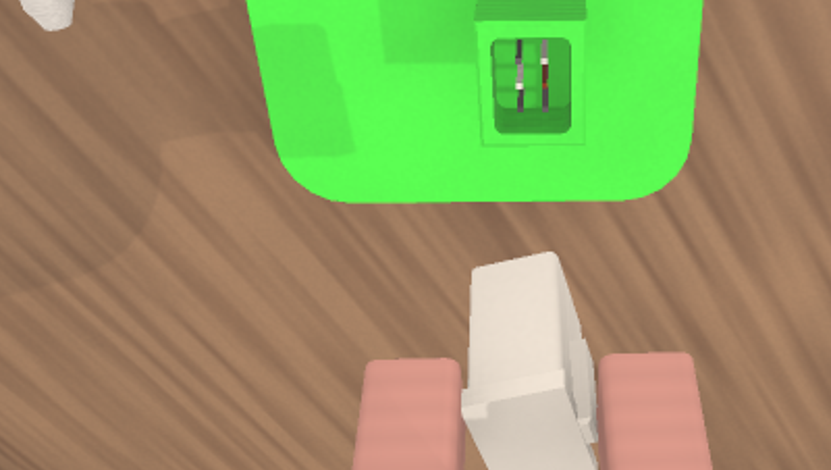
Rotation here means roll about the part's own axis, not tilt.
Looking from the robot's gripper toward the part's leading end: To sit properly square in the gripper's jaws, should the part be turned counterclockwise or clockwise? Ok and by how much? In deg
Clockwise, 14.2°

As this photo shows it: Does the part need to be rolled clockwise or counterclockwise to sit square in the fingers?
Clockwise

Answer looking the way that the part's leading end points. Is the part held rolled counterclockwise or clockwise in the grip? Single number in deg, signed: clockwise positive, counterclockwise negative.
-14.2

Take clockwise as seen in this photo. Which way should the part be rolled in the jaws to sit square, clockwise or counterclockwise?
Clockwise
